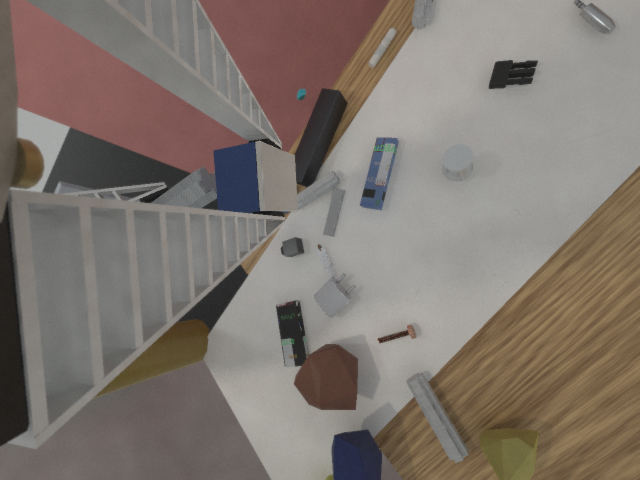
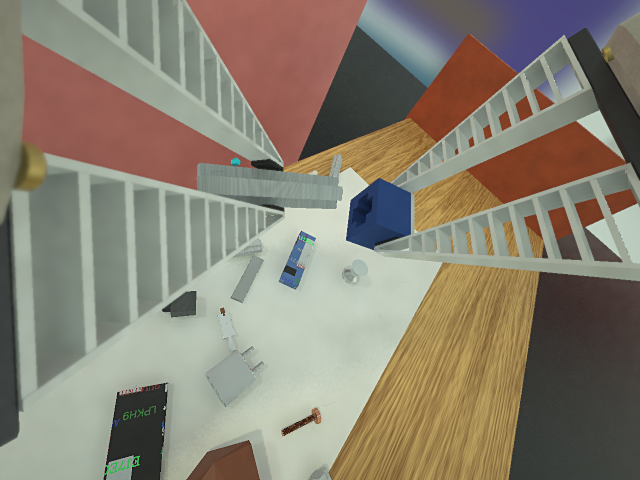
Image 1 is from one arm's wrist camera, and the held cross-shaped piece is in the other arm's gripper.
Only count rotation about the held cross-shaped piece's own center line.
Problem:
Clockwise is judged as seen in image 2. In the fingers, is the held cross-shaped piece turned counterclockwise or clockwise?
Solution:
Clockwise
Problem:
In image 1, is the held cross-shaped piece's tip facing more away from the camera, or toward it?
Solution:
Toward
